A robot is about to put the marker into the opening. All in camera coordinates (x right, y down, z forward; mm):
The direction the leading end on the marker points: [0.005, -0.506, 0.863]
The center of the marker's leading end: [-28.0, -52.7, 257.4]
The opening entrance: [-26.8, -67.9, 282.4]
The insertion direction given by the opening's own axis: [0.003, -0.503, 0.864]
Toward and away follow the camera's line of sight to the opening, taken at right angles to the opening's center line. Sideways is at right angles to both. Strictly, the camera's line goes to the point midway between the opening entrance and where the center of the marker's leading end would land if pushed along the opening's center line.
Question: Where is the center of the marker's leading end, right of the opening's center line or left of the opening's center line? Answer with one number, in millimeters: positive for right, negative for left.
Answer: -1

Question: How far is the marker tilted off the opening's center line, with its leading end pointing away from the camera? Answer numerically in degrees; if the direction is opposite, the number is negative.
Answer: 0

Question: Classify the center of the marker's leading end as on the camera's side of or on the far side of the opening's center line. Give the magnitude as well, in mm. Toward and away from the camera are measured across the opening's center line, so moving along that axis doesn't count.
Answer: 1 mm to the far side
